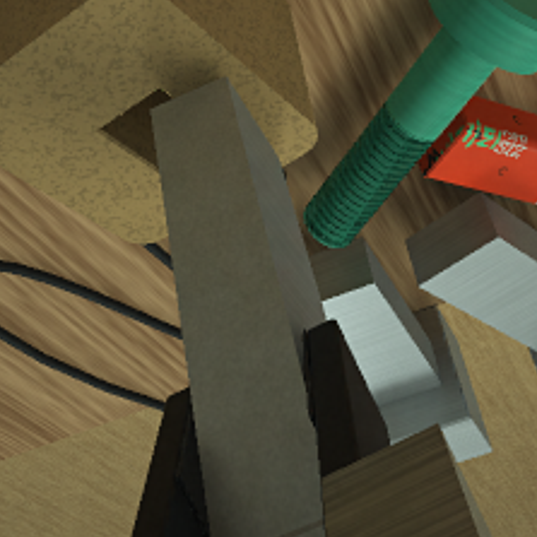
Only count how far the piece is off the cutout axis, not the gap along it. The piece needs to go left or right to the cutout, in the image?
Left
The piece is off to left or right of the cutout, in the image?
Right
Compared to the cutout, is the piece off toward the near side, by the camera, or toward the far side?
Toward the near side, 7 mm.
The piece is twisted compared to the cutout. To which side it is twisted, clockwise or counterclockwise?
Clockwise
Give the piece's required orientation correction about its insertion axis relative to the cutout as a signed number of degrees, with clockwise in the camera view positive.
-16°
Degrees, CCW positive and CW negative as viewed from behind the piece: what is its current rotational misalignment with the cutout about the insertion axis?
-16°
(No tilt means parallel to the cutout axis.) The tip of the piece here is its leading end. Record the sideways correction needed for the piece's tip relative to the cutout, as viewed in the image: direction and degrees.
Right, 6°
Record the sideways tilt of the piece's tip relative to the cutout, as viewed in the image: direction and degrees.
Left, 6°
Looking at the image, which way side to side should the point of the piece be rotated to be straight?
Right
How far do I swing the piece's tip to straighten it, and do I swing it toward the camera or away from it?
2°, away from the camera
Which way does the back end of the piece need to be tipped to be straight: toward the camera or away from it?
The back end needs to be tipped toward the camera.
